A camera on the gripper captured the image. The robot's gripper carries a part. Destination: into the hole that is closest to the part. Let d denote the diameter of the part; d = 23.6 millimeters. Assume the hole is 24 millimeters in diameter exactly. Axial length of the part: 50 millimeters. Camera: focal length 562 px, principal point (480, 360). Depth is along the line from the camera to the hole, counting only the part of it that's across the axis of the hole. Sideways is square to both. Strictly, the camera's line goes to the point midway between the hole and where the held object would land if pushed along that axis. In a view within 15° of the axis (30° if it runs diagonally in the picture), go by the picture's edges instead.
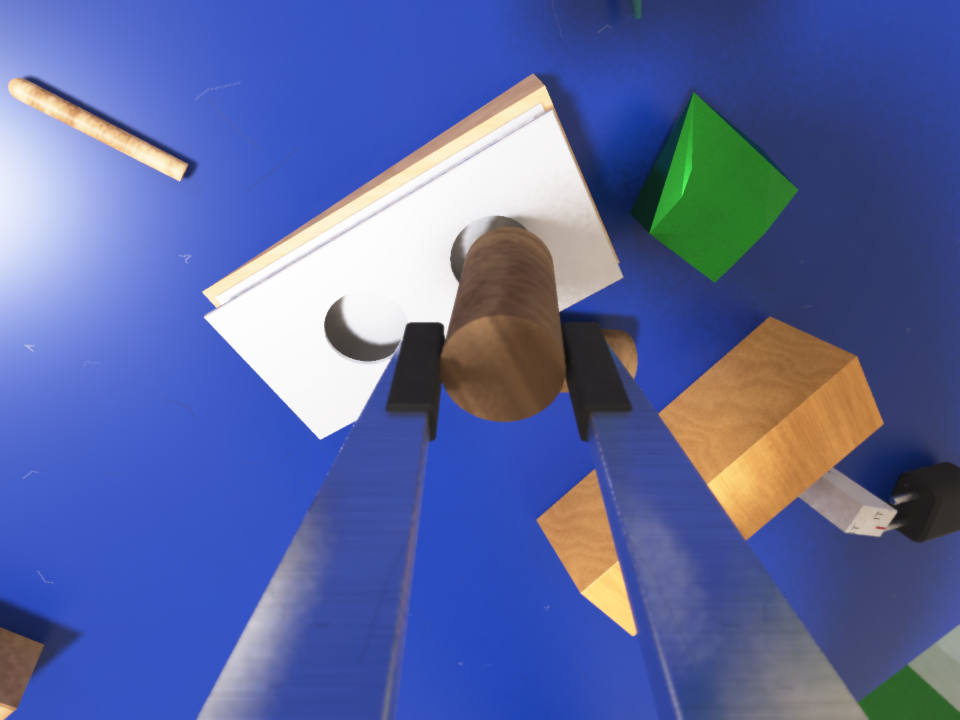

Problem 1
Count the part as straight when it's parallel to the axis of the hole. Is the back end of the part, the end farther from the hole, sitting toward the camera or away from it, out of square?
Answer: Toward the camera

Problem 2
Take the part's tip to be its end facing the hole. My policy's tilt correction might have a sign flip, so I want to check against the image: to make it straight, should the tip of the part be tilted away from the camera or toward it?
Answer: The tip should be tilted toward the camera.

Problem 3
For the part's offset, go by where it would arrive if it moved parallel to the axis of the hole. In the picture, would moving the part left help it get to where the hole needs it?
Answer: Yes

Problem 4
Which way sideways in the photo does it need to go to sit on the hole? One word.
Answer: left

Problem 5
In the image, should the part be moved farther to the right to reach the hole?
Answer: No

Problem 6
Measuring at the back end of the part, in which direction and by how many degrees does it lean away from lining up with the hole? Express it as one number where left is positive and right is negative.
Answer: +11°

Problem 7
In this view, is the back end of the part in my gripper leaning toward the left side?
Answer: Yes

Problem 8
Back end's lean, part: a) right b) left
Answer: b
